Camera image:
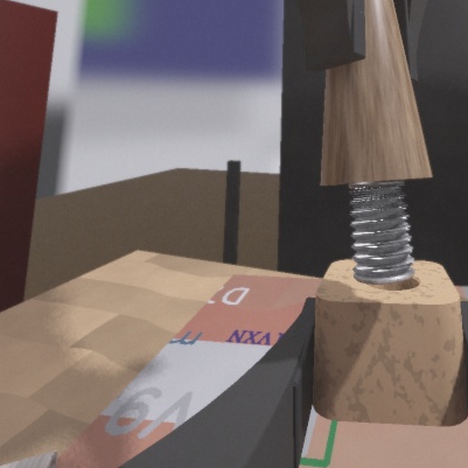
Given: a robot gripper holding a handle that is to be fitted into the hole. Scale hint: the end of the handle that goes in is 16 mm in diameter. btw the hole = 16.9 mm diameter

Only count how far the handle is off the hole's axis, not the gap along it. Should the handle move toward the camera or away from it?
away
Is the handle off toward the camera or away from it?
toward
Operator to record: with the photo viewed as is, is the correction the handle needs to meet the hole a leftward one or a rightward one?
Rightward
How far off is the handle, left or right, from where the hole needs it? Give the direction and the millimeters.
2.2 mm left
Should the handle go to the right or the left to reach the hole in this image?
The right
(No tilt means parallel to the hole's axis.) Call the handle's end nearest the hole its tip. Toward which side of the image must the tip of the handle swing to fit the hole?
Left
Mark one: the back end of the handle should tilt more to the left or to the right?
right
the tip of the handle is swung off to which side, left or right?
right
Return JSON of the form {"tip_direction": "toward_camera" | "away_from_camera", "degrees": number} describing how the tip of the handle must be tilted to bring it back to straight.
{"tip_direction": "away_from_camera", "degrees": 3}
